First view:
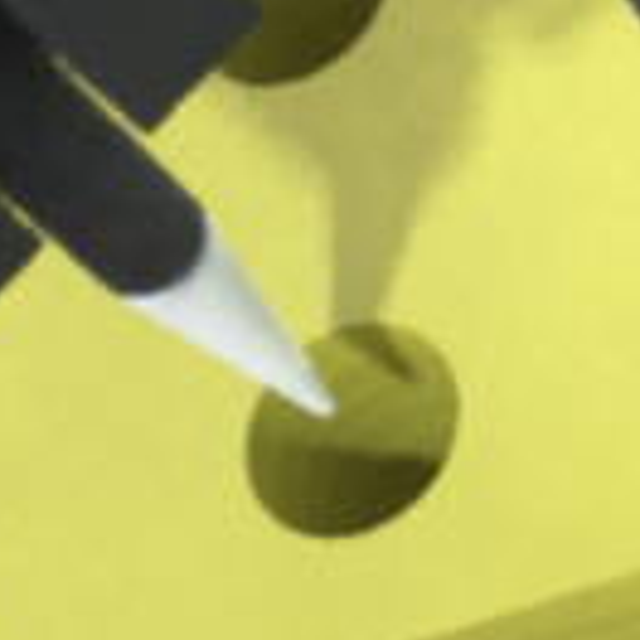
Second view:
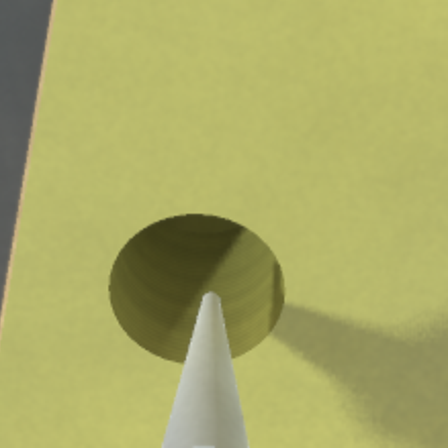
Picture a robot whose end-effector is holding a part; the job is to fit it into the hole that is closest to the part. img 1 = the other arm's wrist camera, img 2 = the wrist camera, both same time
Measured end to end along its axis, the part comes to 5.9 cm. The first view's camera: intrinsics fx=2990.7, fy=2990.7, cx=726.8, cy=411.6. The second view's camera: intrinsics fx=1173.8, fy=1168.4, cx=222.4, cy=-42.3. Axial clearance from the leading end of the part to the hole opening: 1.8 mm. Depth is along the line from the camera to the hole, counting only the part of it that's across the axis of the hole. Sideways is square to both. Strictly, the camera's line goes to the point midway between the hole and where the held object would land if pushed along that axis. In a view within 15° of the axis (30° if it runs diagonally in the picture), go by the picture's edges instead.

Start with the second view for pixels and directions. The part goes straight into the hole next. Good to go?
Yes. It's lined up and straight, so slide it straight in.
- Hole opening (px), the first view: (351, 429)
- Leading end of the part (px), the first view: (325, 405)
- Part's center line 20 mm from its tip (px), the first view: (157, 249)
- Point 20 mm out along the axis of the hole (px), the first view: (188, 278)
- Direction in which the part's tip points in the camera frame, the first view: [0.33, 0.41, 0.85]
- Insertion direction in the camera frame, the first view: [0.32, 0.41, 0.85]
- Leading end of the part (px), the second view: (211, 299)
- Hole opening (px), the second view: (196, 291)
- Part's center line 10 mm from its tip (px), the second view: (208, 384)
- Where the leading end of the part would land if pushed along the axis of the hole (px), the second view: (211, 286)
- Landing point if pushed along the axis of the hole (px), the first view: (338, 417)
